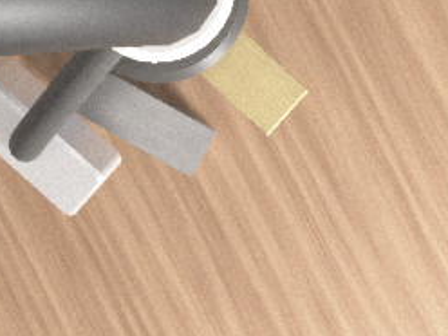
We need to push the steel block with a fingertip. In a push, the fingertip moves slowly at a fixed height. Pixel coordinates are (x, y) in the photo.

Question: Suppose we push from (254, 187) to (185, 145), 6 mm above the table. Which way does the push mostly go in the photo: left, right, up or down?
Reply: left

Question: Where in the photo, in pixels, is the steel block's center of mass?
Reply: (142, 118)

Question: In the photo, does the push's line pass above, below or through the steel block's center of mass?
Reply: Through it

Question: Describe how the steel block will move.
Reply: It slides along with almost no turn.
